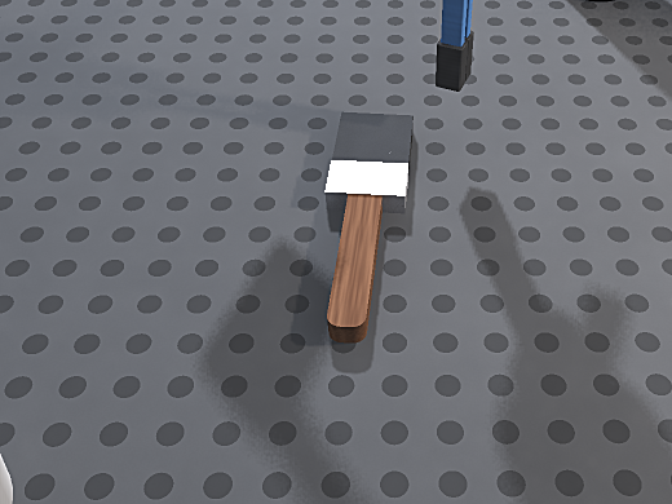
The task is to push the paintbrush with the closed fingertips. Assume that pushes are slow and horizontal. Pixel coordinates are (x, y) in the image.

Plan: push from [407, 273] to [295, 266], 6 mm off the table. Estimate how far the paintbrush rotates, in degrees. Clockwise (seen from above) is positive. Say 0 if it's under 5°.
30
